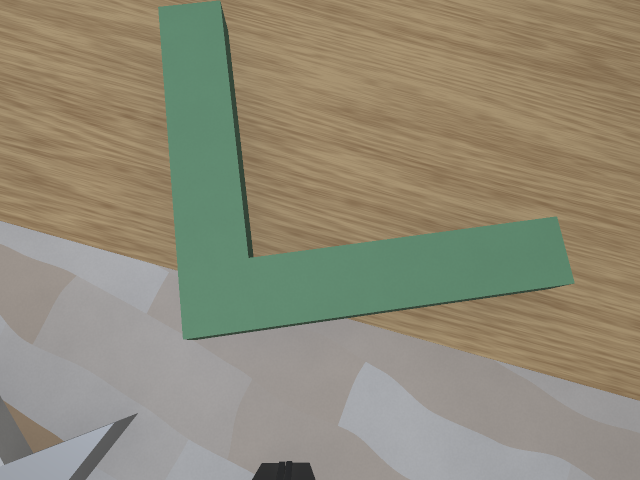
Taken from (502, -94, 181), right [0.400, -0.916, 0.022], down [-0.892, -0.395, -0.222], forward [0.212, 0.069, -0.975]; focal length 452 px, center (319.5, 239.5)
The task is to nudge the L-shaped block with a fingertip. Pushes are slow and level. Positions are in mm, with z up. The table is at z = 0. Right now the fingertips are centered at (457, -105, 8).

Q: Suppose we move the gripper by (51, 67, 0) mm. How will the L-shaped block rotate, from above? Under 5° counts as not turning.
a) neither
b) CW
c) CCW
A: b

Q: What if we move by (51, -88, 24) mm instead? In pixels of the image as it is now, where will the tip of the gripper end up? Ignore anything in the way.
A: (608, 453)
